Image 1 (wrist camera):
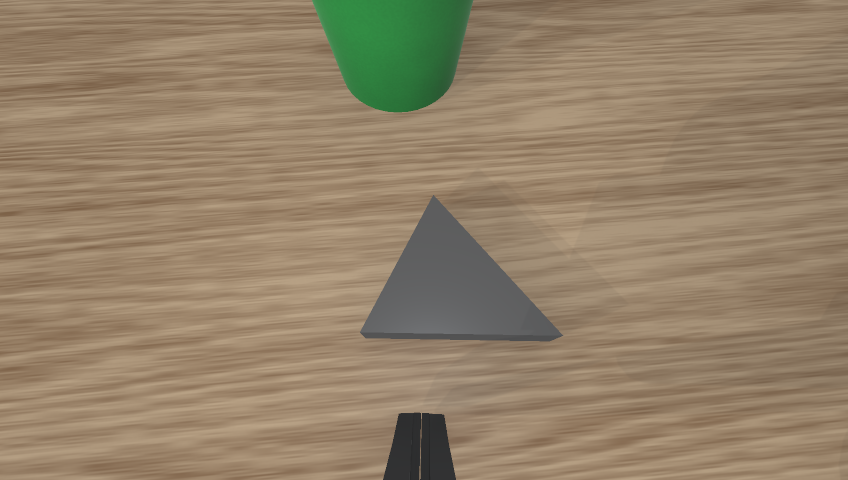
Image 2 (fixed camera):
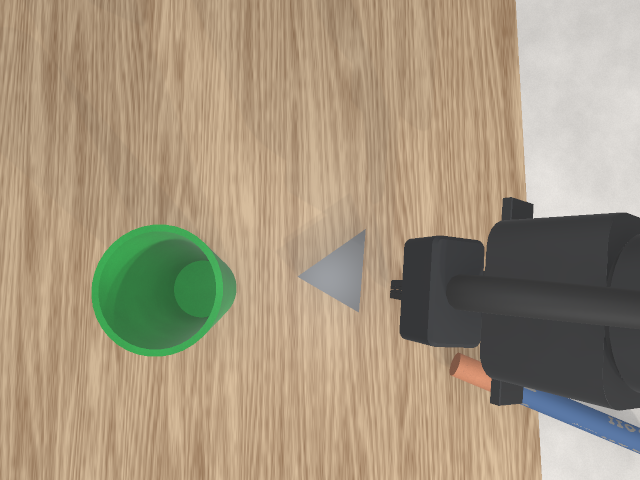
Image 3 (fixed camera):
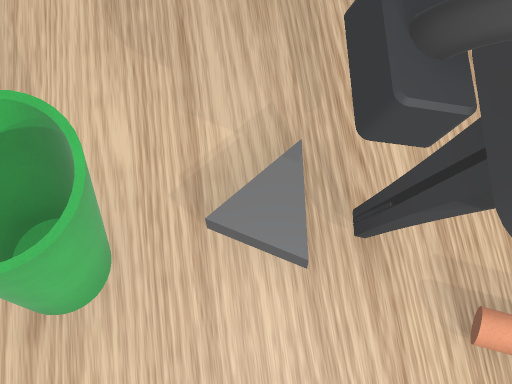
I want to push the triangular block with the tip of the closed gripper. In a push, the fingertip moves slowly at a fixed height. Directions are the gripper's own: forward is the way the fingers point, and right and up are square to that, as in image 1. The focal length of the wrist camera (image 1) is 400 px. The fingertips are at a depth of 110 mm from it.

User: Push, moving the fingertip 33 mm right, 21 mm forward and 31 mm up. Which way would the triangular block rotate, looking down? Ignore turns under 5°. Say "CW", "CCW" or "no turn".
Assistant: CCW
